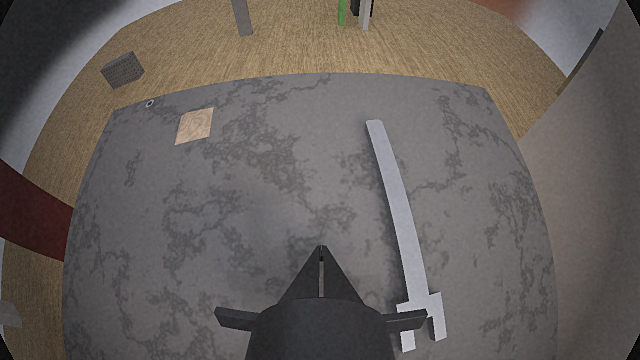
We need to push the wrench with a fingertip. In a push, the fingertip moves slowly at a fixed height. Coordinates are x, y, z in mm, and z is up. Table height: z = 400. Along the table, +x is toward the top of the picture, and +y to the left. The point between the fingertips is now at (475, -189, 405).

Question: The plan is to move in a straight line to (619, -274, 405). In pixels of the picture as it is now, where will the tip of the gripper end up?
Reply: (393, 118)

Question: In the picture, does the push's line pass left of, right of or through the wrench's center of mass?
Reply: Left of it

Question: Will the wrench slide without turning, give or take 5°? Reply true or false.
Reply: false
